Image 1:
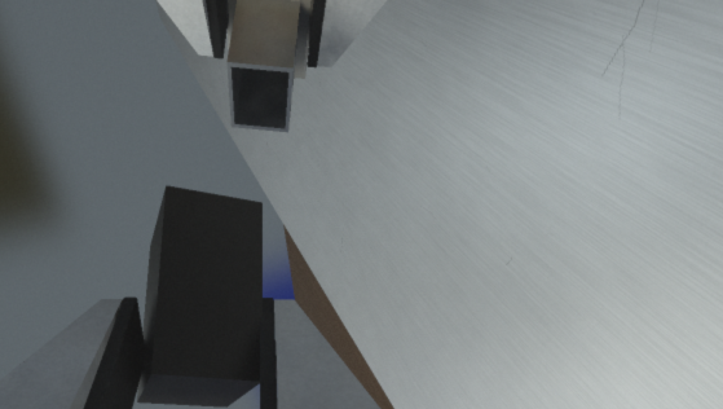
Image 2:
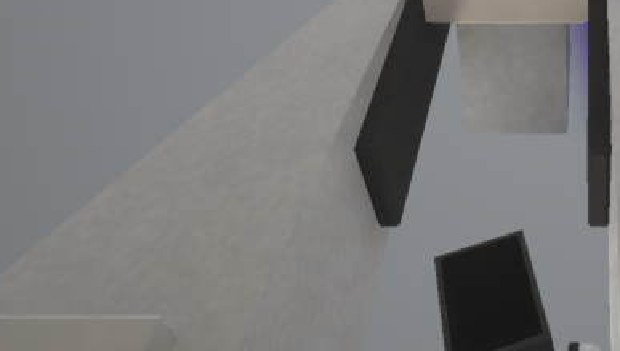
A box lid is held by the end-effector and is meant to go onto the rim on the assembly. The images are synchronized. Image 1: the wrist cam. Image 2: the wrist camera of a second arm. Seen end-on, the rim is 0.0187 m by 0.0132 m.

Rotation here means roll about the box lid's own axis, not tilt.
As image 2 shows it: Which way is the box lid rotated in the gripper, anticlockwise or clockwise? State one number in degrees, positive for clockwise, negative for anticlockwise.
-17
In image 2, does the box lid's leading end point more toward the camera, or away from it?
toward
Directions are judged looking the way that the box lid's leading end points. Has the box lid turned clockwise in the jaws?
yes
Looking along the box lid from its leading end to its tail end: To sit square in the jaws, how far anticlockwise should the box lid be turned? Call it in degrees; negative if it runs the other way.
-17
